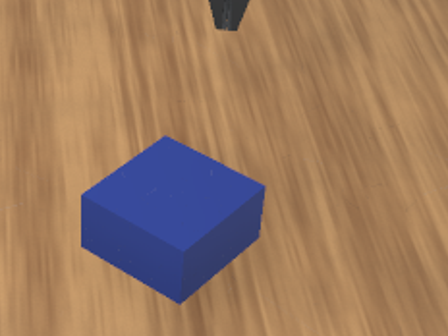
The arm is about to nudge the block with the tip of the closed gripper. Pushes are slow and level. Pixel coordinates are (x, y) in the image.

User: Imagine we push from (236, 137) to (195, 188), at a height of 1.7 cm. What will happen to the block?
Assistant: It slides along with almost no turn.
